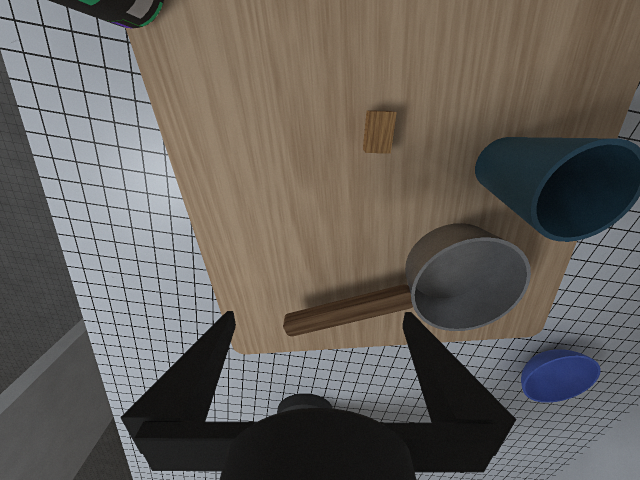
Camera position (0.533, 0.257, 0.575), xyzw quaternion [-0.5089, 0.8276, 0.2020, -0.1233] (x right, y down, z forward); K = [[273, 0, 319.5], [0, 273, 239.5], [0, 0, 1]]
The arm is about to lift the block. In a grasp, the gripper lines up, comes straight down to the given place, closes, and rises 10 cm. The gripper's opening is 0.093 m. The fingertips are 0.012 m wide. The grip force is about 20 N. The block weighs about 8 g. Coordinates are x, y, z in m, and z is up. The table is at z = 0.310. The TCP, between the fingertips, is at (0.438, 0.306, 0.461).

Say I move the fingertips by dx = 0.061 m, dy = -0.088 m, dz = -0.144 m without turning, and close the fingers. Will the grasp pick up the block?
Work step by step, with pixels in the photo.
Open fingertips: (324, 115) and (432, 116)
Their height above the table: 0.007 m
Way in: clear.
The fingers overlap it by 0.011 m from their tips.
Width at the pads: 0.021 m
Once gripped, the pads press on it head-on.
Weight: about 8 g
Center of mass: (378, 131), 0.013 m horizontally from the middle of where it's gripped
The pads can hold that.
Answer: Yes

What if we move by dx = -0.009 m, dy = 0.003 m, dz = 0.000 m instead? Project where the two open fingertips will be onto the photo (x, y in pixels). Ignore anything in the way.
(239, 331) and (403, 331)

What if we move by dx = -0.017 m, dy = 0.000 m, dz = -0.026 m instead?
(260, 306) and (401, 307)
